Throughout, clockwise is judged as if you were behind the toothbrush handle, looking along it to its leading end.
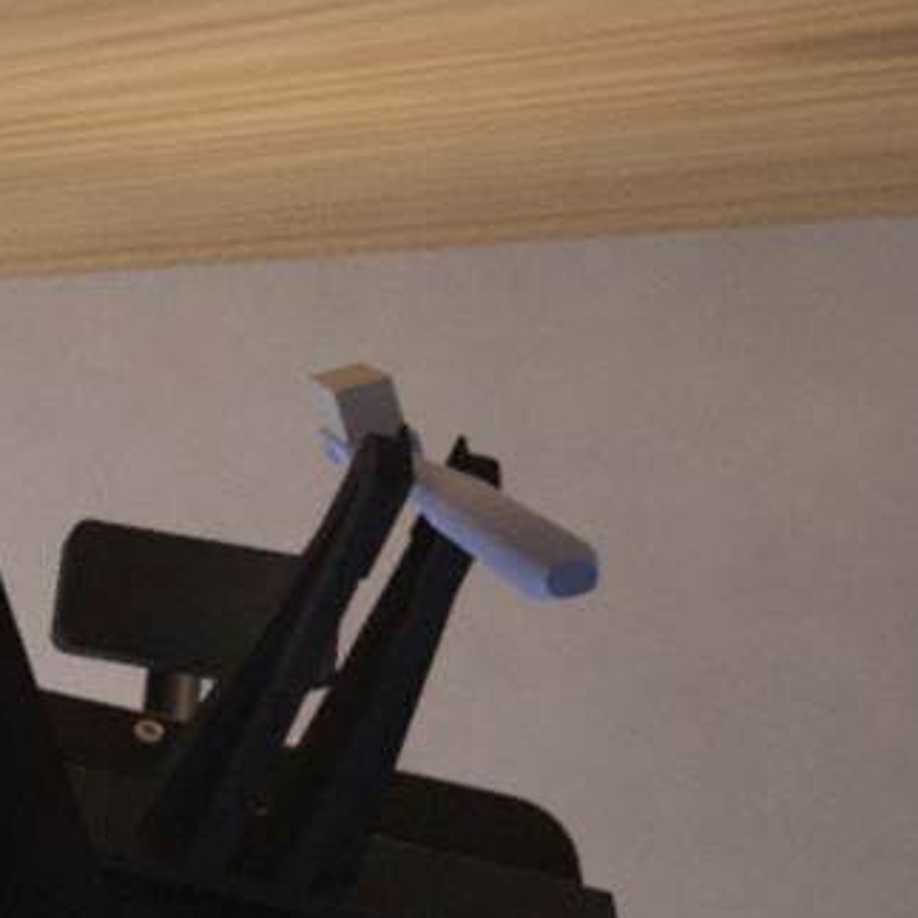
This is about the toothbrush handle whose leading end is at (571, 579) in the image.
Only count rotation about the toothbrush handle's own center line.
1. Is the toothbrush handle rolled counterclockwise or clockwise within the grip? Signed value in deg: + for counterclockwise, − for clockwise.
-29
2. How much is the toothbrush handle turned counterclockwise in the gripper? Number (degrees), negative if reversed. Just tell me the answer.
-29
